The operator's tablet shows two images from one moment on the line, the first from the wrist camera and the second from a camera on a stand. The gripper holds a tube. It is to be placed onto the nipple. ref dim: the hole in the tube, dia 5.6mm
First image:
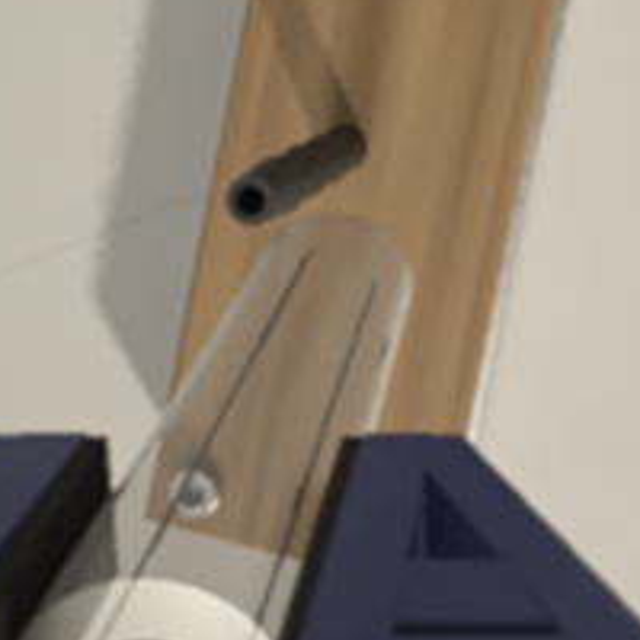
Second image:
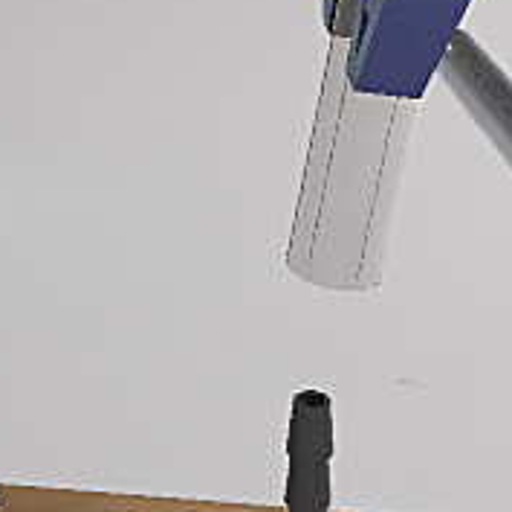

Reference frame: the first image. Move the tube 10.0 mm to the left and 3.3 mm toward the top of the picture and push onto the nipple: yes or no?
No. Swing the tube's tail end 5.3° to the left and 9.6° toward the top of the picture, pivoting on its leading end. Then make that move, and guide it straight on.
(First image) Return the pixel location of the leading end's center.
(335, 281)
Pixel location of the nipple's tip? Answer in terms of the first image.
(250, 200)
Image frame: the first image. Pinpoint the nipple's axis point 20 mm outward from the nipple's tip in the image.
(126, 269)
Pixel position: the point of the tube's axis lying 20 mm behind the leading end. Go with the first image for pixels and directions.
(258, 459)
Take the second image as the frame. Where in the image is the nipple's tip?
(311, 400)
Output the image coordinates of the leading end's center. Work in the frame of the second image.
(333, 270)
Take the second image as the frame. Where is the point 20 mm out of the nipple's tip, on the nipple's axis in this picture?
(319, 237)
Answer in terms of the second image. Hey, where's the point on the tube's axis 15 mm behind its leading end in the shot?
(360, 143)
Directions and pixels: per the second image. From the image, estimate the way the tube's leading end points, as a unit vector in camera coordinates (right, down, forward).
[-0.15, 0.91, 0.38]
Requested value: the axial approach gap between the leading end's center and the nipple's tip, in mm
10.0
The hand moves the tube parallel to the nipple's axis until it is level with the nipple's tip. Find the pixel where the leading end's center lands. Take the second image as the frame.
(329, 349)
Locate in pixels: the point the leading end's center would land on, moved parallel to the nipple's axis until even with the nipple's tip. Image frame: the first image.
(372, 245)
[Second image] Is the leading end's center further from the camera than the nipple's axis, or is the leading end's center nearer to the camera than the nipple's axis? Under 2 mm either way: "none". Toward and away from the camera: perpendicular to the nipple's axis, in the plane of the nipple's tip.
further
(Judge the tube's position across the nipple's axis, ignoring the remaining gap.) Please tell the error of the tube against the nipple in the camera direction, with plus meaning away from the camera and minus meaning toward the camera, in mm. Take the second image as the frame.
+10.4 mm
